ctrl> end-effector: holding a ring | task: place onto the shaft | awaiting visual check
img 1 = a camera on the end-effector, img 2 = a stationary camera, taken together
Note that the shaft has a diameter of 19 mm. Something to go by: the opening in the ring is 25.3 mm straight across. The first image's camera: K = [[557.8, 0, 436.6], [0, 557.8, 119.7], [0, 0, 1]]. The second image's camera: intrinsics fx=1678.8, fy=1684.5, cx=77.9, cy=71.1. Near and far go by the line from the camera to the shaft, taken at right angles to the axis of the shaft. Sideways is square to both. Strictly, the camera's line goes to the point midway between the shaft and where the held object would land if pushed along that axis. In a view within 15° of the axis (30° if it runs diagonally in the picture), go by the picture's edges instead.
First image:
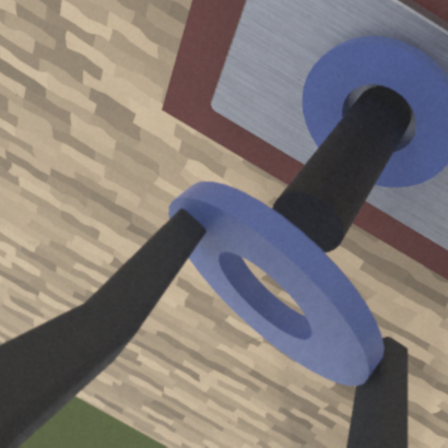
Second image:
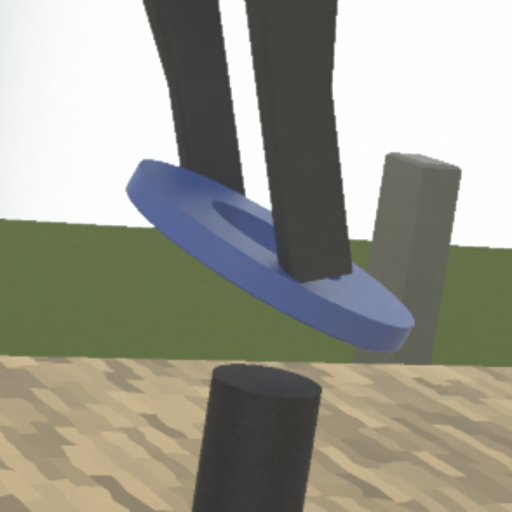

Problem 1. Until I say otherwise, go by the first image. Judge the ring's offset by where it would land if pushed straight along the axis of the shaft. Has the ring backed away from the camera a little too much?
No

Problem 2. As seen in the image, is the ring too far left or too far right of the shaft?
Too far right

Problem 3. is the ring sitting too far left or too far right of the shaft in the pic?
too far right

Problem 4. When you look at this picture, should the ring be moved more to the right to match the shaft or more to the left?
left

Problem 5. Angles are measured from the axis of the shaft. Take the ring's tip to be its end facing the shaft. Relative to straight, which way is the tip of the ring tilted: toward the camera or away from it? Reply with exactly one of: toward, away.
toward

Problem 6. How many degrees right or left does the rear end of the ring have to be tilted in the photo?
10° right.

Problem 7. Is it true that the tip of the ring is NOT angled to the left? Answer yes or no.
yes

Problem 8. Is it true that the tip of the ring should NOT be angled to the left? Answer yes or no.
no
